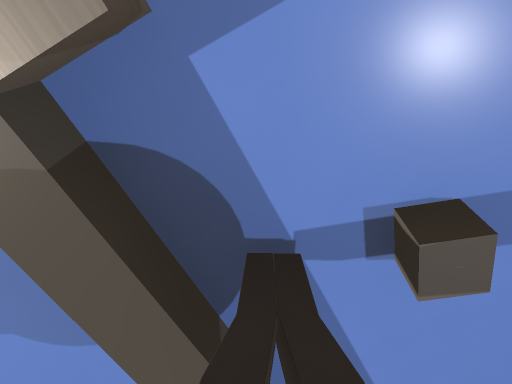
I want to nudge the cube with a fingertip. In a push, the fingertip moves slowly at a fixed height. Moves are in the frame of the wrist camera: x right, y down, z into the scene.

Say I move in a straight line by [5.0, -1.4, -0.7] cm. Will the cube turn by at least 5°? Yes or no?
Yes

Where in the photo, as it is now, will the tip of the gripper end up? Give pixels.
[432, 227]

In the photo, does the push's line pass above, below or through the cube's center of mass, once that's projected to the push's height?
Above it

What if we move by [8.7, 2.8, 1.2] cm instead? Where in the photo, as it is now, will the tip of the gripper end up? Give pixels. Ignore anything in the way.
[509, 337]

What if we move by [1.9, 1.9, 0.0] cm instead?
[330, 324]

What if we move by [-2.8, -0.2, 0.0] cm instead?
[189, 261]
